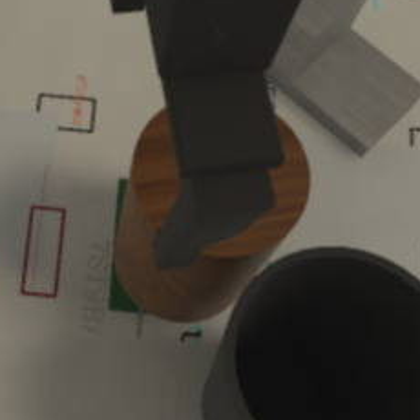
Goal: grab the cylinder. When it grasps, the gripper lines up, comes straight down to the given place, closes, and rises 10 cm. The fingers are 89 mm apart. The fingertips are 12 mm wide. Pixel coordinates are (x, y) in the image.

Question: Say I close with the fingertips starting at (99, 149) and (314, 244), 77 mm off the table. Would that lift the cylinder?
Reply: Yes
